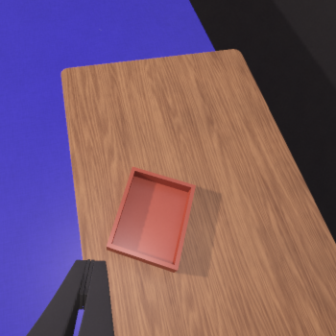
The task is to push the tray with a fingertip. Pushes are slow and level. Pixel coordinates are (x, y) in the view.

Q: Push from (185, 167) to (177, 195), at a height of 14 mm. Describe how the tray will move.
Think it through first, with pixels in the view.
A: In the view, it goes mostly down.
The center of mass is at (151, 217).
The push's line passes right of the center of mass.
Pushing down, right of the center of mass, turns it clockwise.
Answer: It slides, and turns clockwise by about 5° (seen from above).
